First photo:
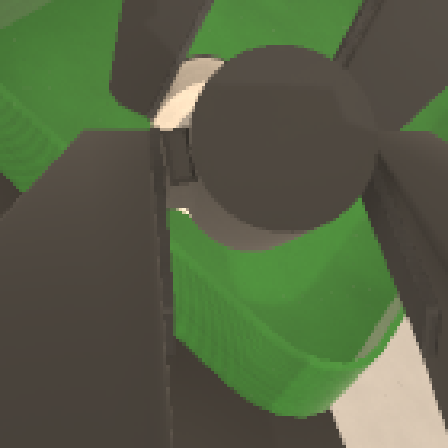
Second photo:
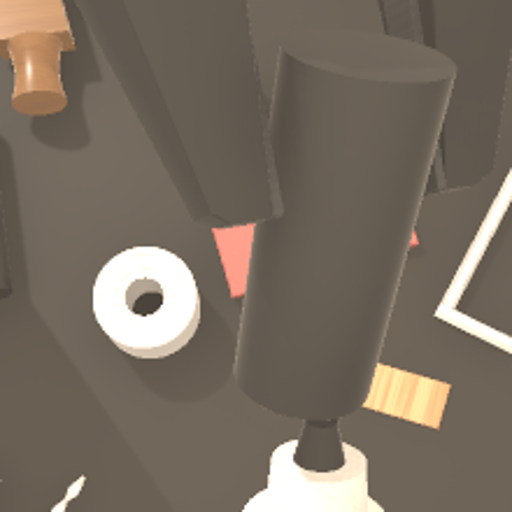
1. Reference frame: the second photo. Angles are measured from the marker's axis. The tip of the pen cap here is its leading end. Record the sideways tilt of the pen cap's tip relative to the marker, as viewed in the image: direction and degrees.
Left, 7°
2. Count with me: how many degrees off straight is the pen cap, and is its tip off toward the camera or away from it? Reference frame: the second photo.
12 degrees, away from the camera.
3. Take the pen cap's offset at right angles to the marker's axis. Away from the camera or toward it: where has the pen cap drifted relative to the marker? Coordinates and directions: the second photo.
Toward it
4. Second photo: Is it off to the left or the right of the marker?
left
